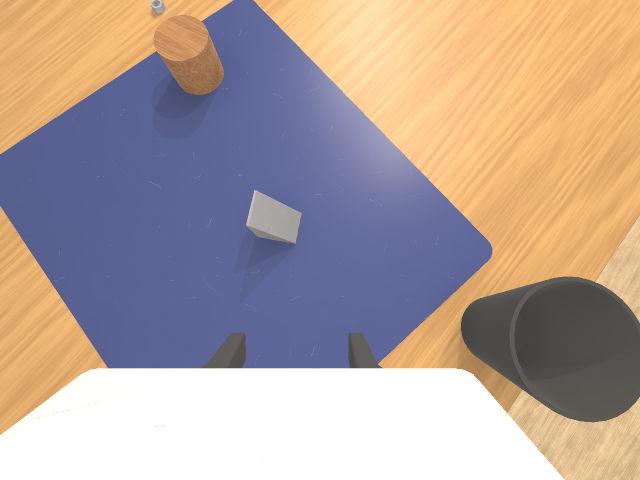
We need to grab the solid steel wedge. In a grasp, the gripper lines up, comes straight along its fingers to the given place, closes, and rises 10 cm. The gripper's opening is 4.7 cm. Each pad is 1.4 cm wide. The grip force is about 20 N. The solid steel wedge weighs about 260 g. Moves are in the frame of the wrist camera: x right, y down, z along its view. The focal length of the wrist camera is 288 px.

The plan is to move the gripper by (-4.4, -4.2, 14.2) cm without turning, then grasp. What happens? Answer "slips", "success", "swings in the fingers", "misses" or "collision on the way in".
misses

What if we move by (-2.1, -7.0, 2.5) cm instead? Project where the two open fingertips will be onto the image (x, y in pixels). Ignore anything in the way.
(218, 200) and (304, 200)

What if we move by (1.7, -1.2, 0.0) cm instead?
(282, 320) and (384, 320)

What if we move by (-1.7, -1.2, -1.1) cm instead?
(198, 327) and (311, 328)

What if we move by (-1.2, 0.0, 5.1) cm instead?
(247, 316) and (321, 316)

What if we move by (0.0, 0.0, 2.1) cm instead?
(256, 331) and (344, 331)

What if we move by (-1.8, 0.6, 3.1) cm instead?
(228, 337) and (311, 337)

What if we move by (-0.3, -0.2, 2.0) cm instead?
(250, 329) and (339, 329)
